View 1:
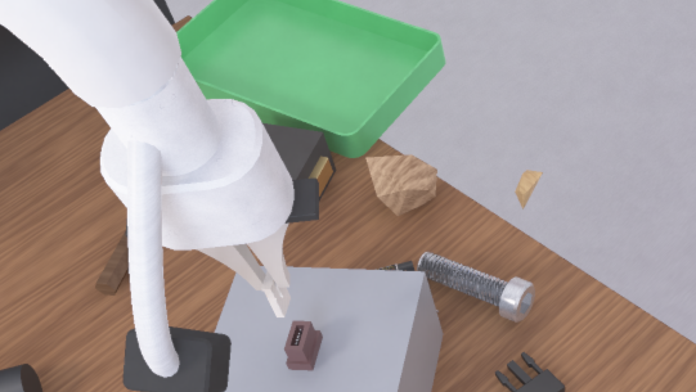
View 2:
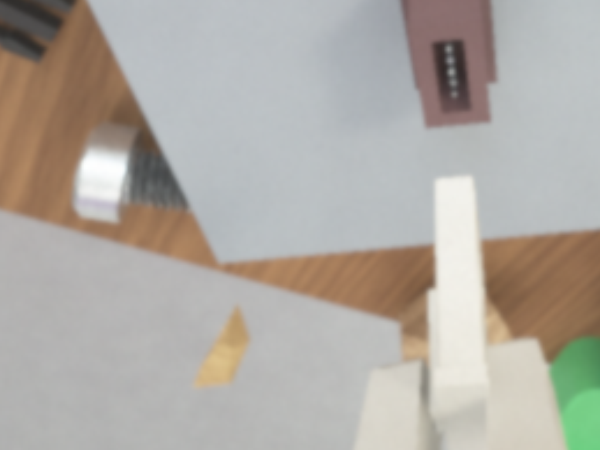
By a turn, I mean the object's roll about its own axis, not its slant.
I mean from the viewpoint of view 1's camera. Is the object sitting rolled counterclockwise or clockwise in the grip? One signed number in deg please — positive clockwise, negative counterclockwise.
11

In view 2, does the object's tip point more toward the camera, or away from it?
away

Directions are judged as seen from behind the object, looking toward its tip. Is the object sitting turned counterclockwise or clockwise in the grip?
clockwise

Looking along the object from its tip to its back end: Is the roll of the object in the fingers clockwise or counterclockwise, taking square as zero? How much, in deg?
counterclockwise, 11°
